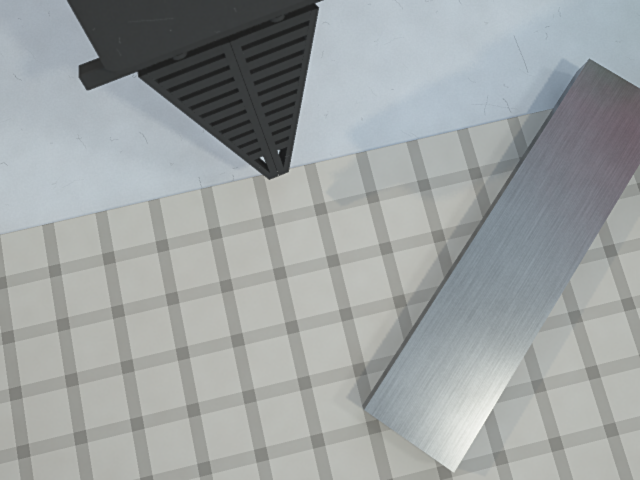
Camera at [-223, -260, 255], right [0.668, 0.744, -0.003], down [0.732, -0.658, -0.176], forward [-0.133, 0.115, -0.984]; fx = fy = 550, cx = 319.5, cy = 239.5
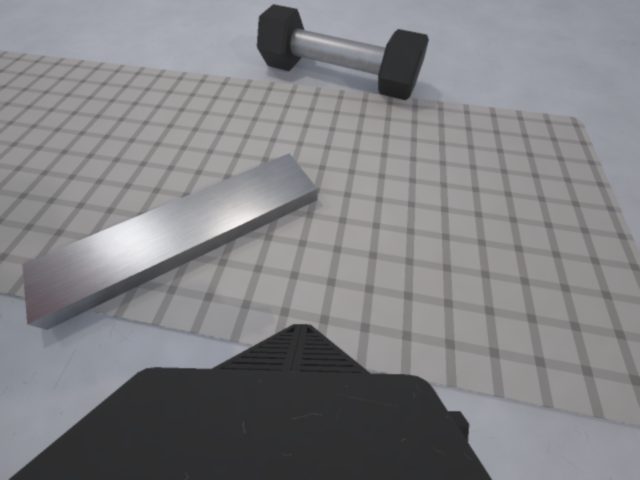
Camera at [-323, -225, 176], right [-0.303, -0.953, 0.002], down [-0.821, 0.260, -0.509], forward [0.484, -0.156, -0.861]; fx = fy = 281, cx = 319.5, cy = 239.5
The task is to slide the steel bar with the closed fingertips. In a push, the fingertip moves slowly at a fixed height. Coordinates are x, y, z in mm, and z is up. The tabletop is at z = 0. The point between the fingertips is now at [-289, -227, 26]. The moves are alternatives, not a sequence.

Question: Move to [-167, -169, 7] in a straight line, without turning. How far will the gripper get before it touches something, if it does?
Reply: About 88 mm

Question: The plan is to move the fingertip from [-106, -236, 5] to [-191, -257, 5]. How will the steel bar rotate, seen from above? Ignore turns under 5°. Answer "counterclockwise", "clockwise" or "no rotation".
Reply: clockwise

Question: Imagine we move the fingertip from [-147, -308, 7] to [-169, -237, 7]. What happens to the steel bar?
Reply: It slides along with almost no turn.

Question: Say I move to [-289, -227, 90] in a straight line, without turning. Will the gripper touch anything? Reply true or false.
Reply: false
